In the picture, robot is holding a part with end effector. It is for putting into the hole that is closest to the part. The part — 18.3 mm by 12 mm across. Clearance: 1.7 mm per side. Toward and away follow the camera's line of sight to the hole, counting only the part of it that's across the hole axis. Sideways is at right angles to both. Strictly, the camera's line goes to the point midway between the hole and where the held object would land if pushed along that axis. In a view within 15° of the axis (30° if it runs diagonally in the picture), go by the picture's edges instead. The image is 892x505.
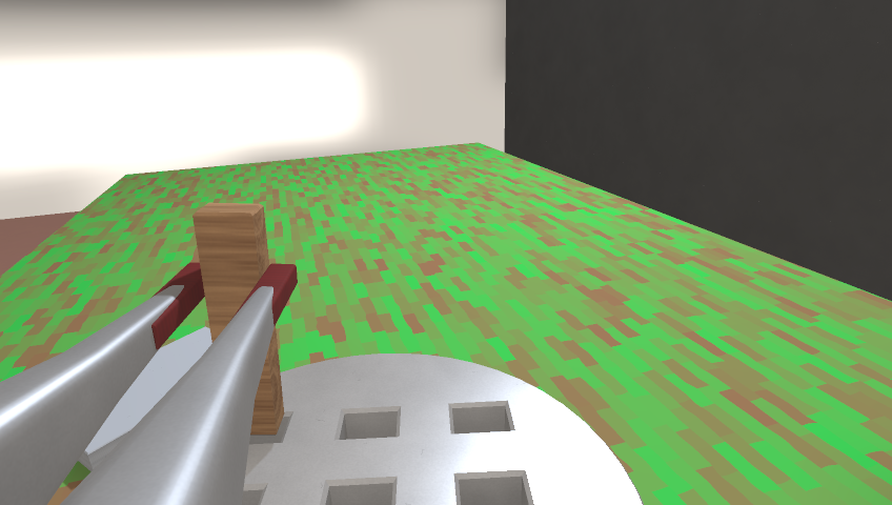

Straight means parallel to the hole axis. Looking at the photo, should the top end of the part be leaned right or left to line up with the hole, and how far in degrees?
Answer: Left, 3°
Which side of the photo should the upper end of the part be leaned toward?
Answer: The left.
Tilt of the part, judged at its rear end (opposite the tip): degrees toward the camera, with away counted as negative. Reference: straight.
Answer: 2°
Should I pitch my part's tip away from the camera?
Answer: No.
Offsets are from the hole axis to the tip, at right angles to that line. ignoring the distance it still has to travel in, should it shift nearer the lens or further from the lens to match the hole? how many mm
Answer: further from the lens, 3.9 mm
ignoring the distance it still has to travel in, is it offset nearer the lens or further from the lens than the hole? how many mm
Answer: nearer the lens, 3.9 mm
